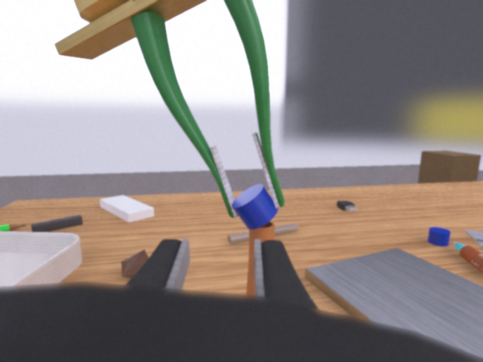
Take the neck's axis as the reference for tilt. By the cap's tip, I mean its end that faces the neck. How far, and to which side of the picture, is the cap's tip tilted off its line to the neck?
34° to the right

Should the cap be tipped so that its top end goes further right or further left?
right

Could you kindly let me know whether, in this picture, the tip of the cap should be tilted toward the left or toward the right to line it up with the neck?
The tip should be tilted toward the left.

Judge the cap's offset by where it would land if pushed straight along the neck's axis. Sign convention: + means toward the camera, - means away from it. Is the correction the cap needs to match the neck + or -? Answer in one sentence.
The correction is -.

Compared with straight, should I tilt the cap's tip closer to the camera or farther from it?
Closer to the camera.
